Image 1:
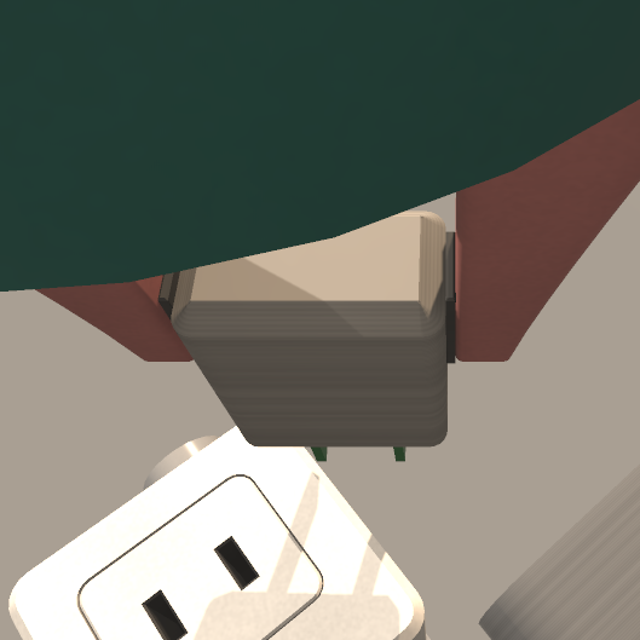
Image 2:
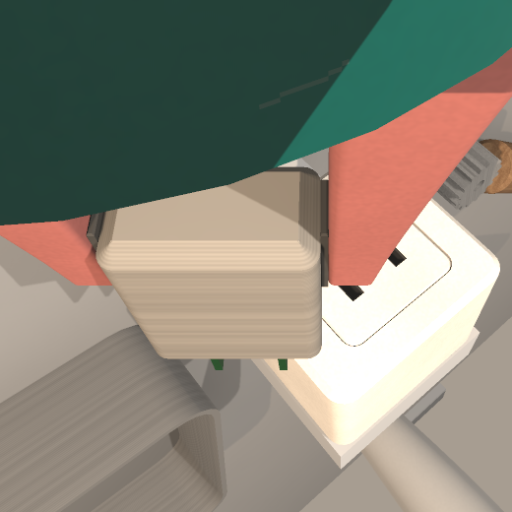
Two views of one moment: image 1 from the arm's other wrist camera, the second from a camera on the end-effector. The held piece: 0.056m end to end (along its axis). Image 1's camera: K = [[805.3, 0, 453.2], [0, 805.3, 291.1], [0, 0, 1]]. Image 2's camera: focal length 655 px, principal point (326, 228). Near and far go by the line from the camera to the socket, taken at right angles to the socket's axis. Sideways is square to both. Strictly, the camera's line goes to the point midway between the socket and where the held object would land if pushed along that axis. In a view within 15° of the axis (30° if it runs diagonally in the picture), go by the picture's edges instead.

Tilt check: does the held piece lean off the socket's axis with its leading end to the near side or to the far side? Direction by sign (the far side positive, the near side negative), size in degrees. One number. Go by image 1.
0
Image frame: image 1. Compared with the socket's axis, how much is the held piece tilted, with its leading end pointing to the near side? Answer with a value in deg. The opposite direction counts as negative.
0
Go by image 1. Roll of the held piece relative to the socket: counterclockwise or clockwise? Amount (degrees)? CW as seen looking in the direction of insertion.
40 deg clockwise
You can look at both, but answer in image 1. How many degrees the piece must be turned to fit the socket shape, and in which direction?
40° counterclockwise
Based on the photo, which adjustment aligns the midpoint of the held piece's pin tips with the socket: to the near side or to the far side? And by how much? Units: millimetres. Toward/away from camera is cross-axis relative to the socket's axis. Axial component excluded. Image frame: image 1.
4.7 mm to the near side
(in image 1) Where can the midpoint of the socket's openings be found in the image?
(201, 590)
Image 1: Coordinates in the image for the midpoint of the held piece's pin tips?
(362, 443)
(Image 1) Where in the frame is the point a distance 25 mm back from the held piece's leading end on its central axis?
(344, 381)
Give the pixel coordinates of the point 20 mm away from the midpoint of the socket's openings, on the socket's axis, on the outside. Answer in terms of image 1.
(163, 559)
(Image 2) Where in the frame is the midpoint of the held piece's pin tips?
(252, 355)
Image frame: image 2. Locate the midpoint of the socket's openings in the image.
(367, 267)
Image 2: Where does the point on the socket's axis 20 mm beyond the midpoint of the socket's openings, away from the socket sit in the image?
(371, 222)
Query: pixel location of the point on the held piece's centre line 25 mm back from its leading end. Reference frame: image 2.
(237, 305)
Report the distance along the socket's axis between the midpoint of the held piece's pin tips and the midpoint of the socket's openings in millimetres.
5.1 mm
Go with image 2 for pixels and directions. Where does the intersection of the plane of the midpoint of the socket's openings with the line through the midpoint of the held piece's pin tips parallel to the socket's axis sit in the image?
(255, 363)
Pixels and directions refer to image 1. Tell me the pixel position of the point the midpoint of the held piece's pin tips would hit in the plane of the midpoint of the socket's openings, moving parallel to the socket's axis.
(364, 454)
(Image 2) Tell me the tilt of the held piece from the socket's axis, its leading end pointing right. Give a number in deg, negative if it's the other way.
-1
